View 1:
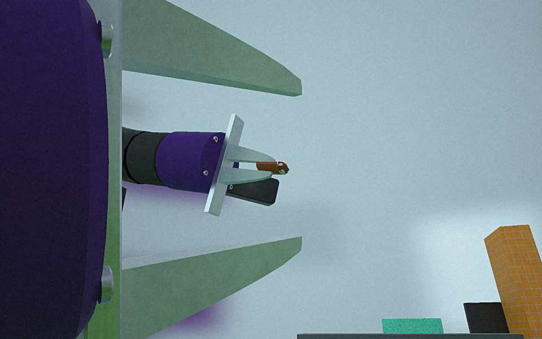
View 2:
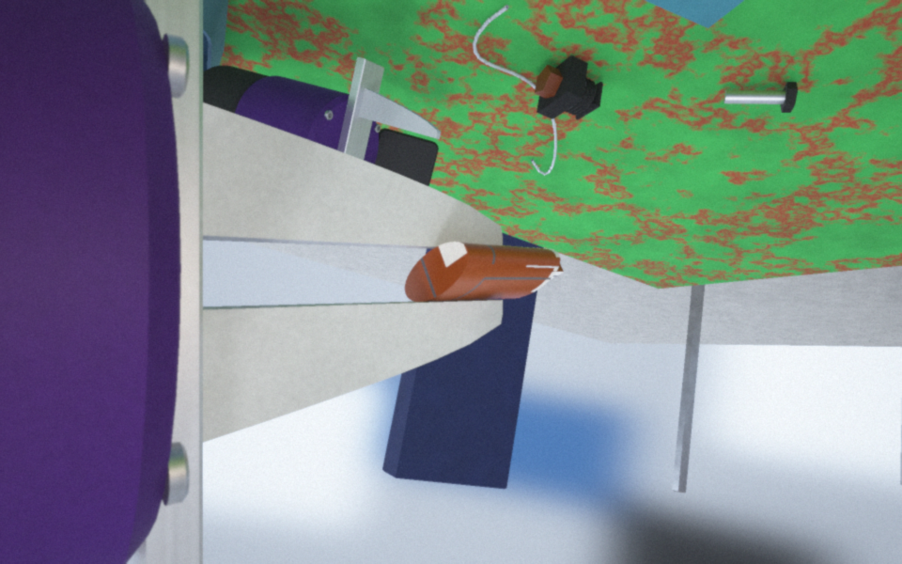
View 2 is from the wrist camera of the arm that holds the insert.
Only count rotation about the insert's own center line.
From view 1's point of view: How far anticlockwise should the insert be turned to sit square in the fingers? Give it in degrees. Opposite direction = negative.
27
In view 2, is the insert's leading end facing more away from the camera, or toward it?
Away
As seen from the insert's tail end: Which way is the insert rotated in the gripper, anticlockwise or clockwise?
Anticlockwise
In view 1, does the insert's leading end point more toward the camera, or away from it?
Toward
